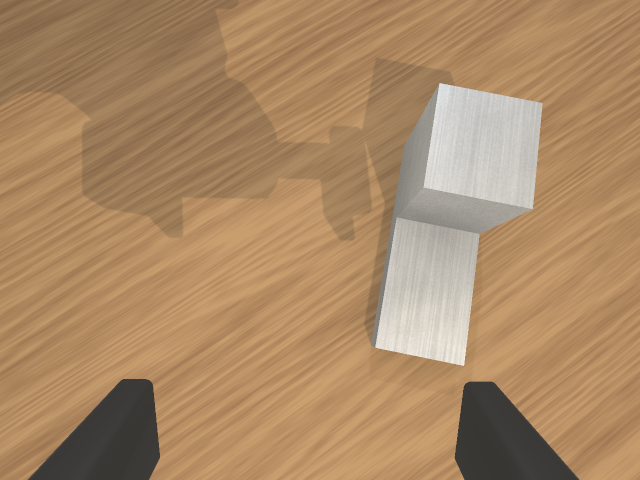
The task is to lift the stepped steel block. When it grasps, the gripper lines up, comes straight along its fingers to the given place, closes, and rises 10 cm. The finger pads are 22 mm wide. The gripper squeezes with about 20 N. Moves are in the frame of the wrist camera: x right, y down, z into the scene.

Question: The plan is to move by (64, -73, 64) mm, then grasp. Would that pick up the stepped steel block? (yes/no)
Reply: yes

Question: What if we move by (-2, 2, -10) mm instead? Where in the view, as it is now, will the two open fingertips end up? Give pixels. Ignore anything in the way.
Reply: (121, 457) and (467, 458)

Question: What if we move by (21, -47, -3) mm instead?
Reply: (246, 209) and (559, 215)

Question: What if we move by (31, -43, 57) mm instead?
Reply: (305, 232) and (484, 235)
